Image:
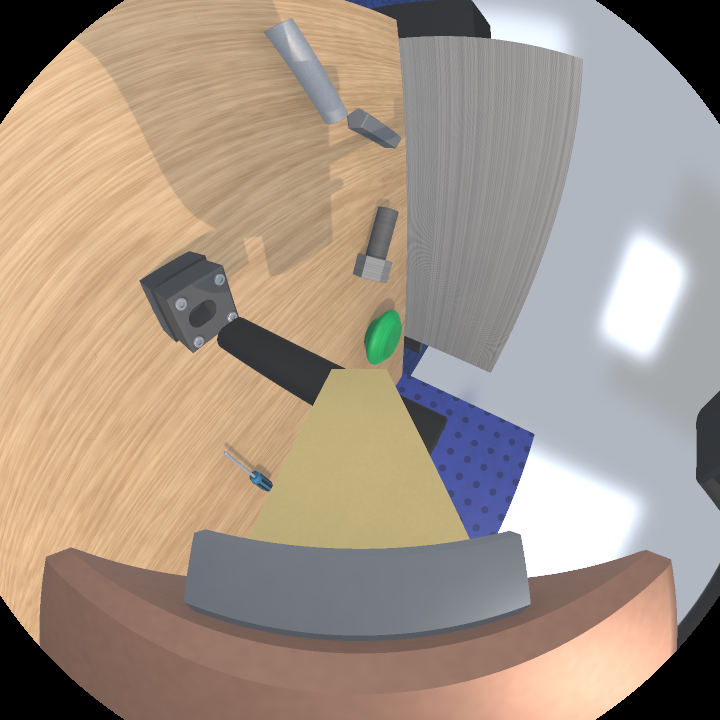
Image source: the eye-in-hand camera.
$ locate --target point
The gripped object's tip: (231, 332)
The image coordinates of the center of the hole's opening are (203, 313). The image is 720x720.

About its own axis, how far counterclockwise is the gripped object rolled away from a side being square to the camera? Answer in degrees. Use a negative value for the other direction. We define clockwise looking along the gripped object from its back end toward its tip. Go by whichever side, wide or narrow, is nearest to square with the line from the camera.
-31

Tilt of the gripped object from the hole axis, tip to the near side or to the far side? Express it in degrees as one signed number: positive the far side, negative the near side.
-1

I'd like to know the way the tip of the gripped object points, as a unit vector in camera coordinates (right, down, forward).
[-0.85, -0.39, 0.36]

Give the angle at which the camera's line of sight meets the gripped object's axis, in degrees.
42

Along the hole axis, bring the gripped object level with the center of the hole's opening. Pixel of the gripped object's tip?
(199, 312)

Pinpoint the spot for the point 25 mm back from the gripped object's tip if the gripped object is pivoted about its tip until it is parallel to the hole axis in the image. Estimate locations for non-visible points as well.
(266, 353)

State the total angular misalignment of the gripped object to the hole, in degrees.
1
